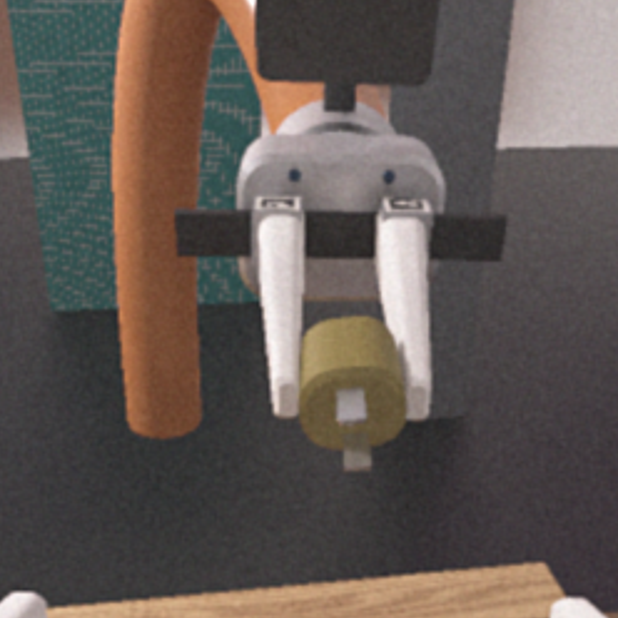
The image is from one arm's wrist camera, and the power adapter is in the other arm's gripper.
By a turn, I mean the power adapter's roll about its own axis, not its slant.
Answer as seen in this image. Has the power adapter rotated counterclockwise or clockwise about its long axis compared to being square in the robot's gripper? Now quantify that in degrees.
9° counterclockwise
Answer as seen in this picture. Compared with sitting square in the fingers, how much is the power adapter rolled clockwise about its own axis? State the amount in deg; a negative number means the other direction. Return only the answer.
-9
